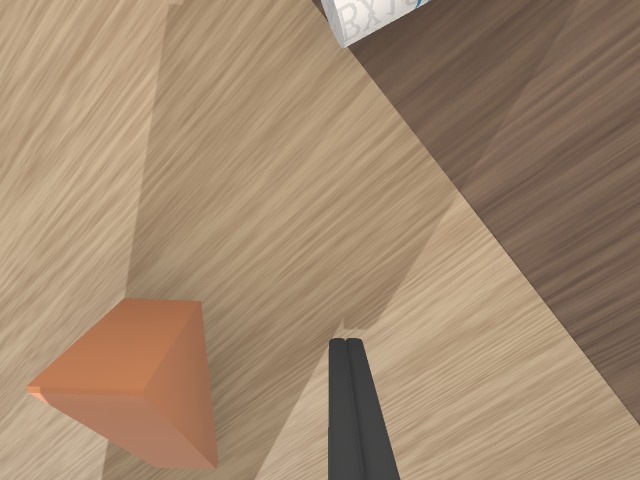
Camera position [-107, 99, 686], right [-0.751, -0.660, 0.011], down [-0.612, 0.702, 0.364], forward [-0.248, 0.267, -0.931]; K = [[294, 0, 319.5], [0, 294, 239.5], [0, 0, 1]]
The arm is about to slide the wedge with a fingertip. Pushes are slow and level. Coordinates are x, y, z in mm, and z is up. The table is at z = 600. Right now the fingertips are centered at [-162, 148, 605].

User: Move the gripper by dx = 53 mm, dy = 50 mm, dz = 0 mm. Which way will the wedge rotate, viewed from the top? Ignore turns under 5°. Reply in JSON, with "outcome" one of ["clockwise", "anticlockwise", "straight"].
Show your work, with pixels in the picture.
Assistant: The push goes from [344, 350] to [134, 357].
In the picture, it goes mostly left.
The center of mass is at [157, 395]. Projected to the push's height, it's at [167, 377].
The push's line passes above the center of mass.
Pushing left, above the center of mass, turns it counterclockwise.
Answer: {"outcome": "anticlockwise"}

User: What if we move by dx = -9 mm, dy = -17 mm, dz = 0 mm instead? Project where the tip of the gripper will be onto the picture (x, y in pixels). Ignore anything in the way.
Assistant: [399, 333]
